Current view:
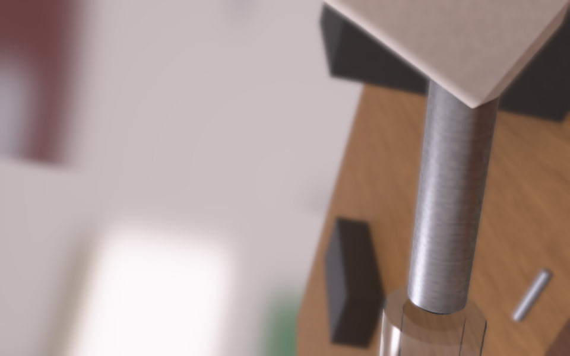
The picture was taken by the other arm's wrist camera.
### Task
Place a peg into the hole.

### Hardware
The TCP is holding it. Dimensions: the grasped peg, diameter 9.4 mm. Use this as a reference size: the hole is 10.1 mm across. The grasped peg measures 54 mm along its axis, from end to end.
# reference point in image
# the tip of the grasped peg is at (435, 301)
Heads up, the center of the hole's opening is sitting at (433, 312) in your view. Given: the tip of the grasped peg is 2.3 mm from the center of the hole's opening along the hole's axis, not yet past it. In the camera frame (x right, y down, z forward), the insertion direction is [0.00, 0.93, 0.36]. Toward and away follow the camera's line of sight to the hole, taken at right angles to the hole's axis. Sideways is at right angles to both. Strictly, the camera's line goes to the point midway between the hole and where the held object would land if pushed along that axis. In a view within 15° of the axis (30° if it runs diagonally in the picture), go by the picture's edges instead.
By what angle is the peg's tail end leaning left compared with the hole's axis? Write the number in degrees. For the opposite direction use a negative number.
0
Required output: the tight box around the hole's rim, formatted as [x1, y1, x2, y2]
[403, 294, 465, 331]
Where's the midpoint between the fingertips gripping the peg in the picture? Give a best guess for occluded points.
(496, 50)
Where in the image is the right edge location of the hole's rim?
(465, 318)
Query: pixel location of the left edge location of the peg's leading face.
(413, 296)
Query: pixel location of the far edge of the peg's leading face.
(437, 289)
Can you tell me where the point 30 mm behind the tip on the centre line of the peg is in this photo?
(459, 123)
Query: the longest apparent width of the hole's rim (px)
64 px
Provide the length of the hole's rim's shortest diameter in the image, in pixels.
35 px
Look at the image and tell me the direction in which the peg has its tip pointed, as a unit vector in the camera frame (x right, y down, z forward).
[0.00, 0.93, 0.36]
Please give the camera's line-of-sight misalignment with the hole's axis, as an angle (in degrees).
55 degrees
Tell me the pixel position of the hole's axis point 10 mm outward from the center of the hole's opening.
(440, 259)
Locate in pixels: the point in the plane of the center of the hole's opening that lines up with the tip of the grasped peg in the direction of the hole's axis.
(434, 312)
